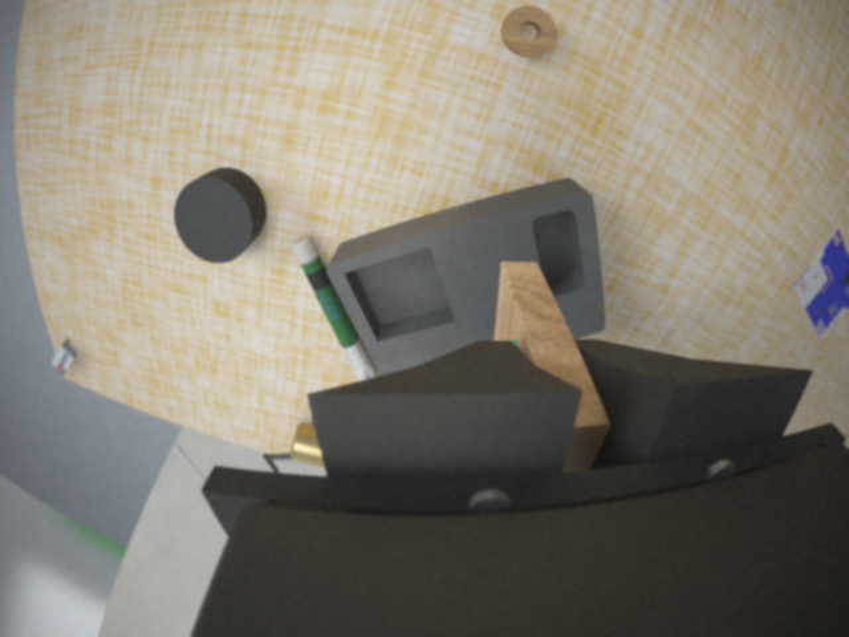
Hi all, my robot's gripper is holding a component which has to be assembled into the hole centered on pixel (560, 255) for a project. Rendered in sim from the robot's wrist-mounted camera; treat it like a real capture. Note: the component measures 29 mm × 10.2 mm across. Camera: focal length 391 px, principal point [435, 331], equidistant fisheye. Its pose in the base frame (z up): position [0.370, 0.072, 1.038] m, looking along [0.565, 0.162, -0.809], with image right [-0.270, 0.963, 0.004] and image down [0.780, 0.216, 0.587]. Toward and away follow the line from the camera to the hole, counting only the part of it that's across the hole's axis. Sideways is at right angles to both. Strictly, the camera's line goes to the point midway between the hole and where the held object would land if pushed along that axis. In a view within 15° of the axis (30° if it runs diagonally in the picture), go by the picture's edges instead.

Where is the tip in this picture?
[514, 306]
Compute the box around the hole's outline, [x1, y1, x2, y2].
[530, 207, 585, 298]
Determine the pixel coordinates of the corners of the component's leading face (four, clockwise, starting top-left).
[501, 261], [537, 262], [525, 344], [493, 345]
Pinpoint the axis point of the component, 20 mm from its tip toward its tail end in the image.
[527, 348]
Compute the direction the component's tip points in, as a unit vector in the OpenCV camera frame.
[0.00, -0.59, 0.81]
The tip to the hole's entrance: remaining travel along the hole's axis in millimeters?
38.5 mm
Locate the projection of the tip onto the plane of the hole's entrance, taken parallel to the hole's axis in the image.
[496, 251]
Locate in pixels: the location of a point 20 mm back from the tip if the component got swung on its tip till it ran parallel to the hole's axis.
[527, 348]
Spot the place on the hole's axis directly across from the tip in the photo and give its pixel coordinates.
[593, 309]
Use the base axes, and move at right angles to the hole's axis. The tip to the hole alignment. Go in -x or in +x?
-x
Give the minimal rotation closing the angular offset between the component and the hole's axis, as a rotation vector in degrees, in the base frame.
[0, 0, 0]
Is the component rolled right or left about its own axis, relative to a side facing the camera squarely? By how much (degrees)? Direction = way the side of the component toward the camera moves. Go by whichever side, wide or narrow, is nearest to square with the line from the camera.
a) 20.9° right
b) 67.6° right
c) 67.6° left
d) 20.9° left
a
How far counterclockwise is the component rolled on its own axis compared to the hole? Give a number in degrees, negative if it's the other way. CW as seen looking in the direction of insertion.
-17.0
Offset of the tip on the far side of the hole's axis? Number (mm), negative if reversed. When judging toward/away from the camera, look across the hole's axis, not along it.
-13.8
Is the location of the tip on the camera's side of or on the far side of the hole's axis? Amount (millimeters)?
Camera's side, 13.8 mm
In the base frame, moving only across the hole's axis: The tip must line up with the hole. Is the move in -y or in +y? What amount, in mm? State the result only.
+y, 24.8 mm
